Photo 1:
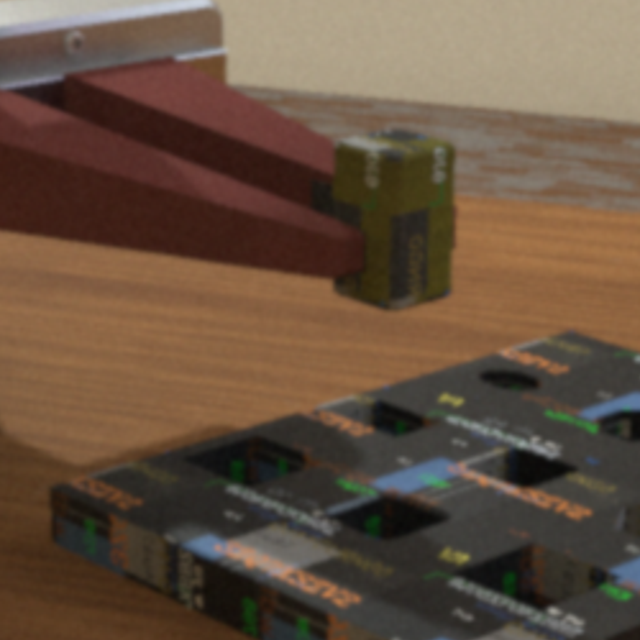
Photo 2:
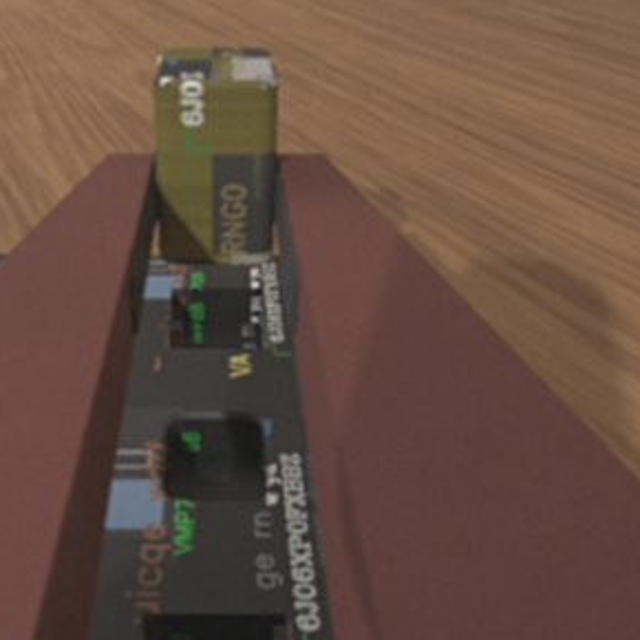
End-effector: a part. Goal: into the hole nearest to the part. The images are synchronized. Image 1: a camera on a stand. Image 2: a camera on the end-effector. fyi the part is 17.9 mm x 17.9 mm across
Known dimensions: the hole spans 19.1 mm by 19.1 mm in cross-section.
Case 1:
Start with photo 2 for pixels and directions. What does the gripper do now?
It's lined up and straight, so slide it straight in.
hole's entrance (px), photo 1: (387, 514)
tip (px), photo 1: (391, 295)
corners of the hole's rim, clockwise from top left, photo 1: (320, 513), (388, 490), (453, 516), (385, 540)
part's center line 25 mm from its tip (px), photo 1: (394, 167)
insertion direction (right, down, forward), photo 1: [-0.02, 0.91, 0.42]
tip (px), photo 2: (216, 237)
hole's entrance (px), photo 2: (215, 452)
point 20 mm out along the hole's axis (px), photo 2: (215, 367)
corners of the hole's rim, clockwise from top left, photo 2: (168, 414), (263, 414), (269, 496), (161, 496)
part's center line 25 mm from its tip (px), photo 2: (215, 94)
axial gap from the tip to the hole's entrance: 46.3 mm
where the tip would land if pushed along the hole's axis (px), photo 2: (216, 450)
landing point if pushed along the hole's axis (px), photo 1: (388, 515)
